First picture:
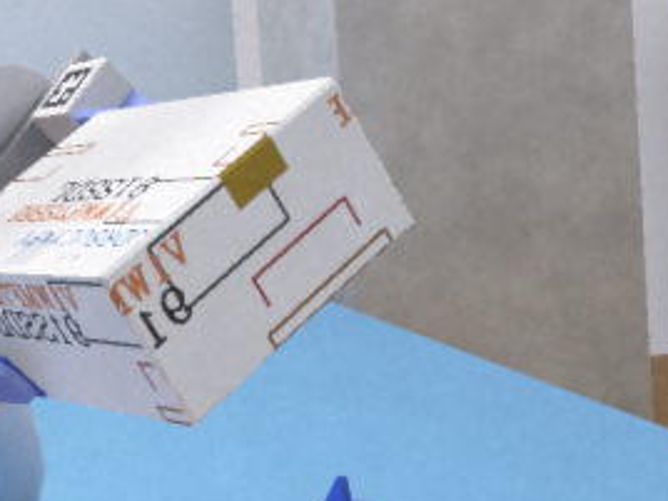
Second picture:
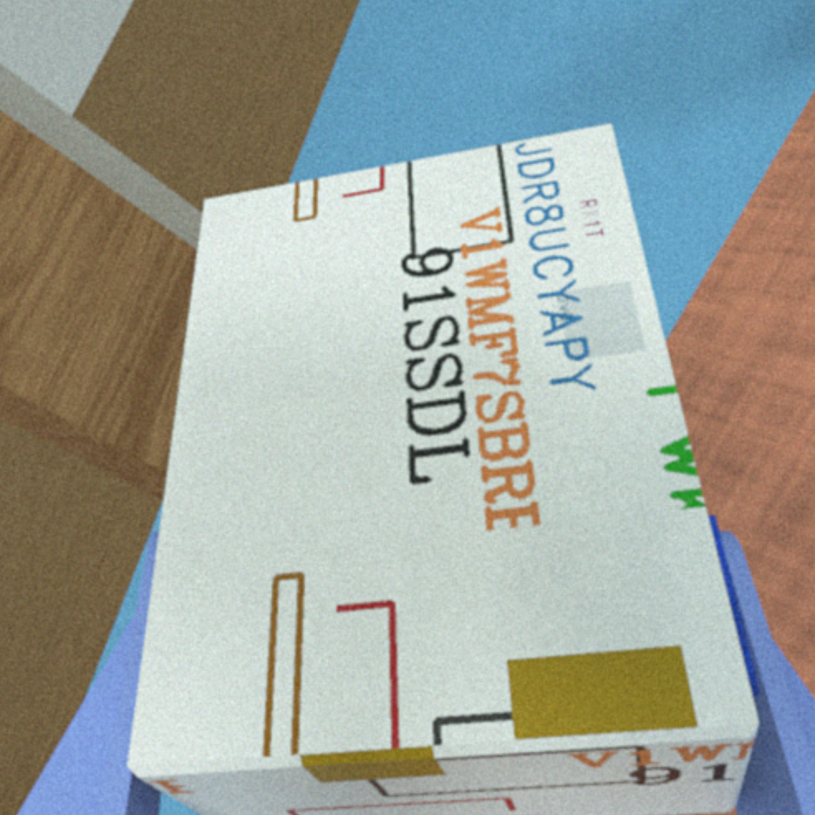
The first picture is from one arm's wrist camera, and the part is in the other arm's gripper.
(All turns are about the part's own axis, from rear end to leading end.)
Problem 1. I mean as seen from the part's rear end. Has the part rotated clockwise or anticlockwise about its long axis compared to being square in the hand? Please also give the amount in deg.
Anticlockwise, 14.0°
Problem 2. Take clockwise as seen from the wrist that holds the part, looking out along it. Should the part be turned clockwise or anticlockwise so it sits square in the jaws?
Clockwise
